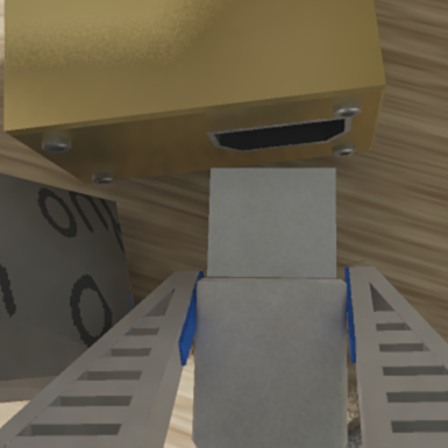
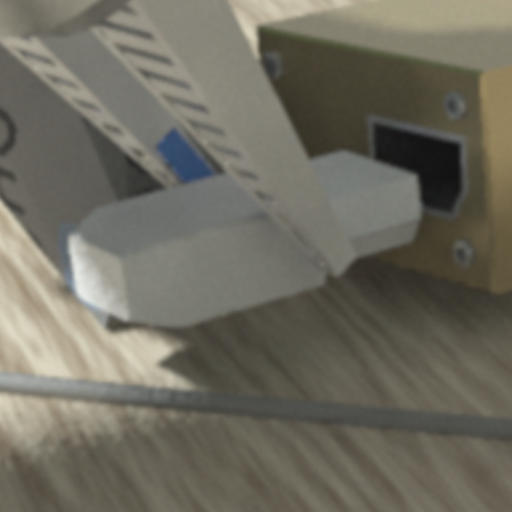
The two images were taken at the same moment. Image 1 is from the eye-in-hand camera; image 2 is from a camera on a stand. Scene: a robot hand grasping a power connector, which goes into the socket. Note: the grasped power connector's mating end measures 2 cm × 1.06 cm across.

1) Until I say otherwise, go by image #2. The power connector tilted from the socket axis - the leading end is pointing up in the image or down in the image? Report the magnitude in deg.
0.6° up
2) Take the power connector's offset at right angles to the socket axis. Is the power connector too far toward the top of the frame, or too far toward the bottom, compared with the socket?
Too far toward the bottom
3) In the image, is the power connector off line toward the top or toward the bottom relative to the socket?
Toward the bottom
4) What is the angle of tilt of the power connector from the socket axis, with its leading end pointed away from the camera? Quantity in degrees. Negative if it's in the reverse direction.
-7.3
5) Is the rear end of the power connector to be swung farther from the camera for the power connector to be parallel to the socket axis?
no
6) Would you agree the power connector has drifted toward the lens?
No
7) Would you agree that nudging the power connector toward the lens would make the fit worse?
No
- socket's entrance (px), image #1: (281, 136)
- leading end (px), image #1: (275, 173)
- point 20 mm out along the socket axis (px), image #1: (294, 258)
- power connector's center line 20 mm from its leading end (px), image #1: (273, 295)
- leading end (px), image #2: (384, 196)
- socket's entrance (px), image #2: (418, 168)
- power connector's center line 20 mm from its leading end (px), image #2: (268, 229)
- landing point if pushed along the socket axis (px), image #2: (411, 189)
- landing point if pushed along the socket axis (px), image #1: (272, 143)
